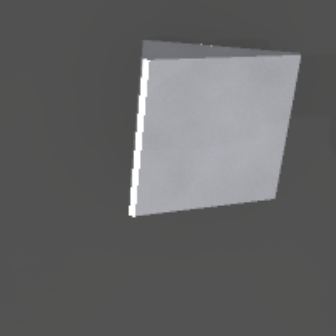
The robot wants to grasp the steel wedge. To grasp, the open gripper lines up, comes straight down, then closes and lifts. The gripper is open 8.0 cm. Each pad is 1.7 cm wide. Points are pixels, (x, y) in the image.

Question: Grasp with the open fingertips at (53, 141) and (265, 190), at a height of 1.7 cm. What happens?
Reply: It slips out of the fingers as they lift.
